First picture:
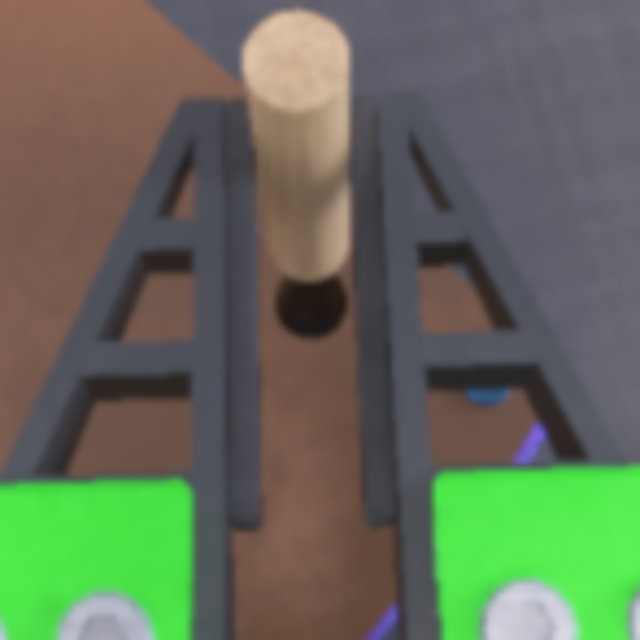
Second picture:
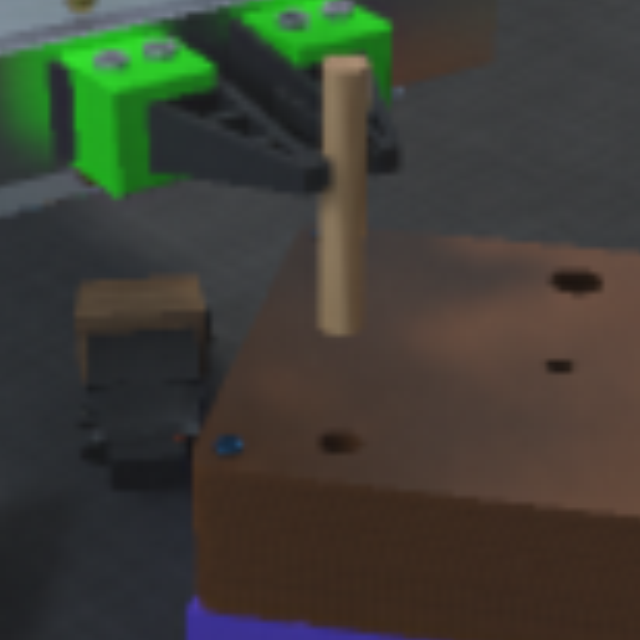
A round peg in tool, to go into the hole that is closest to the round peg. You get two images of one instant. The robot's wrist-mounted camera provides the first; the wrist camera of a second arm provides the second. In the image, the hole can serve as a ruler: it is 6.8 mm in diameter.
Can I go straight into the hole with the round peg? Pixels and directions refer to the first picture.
Yes. It's lined up and straight, so guide it straight in.
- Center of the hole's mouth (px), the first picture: (311, 302)
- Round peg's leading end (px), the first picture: (308, 241)
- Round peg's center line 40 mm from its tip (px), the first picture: (296, 62)
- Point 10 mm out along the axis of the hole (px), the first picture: (309, 274)
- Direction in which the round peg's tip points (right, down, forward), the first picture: [0.03, 0.46, 0.89]
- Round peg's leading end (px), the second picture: (341, 325)
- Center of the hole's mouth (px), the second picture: (340, 442)
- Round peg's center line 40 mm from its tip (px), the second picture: (346, 65)
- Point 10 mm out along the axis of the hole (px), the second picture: (340, 386)
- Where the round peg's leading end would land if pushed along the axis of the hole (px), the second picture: (339, 443)
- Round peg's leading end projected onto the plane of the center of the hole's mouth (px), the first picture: (311, 302)

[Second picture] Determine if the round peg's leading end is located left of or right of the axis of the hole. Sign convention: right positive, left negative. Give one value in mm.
0.0
